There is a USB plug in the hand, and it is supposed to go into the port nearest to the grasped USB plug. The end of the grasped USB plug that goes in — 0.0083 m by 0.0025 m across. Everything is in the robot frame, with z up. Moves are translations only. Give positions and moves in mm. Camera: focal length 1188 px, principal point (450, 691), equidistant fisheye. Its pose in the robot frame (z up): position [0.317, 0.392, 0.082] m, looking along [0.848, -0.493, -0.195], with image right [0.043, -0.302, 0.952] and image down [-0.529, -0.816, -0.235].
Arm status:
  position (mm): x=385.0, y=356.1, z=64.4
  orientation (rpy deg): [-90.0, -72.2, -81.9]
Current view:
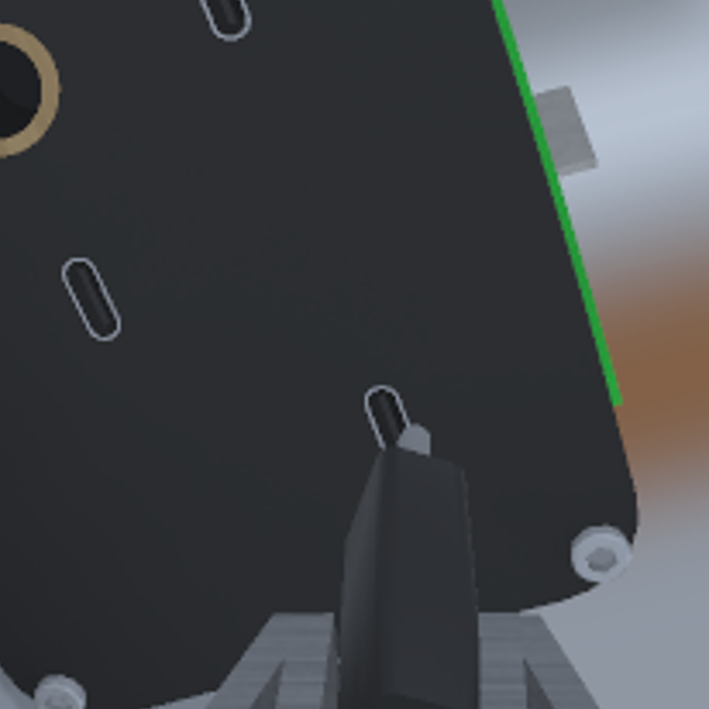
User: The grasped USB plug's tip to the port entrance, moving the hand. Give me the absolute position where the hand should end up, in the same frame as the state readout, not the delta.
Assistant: x=406.9, y=353.2, z=60.2
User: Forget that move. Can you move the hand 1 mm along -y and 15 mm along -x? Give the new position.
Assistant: x=370.0, y=355.1, z=64.4
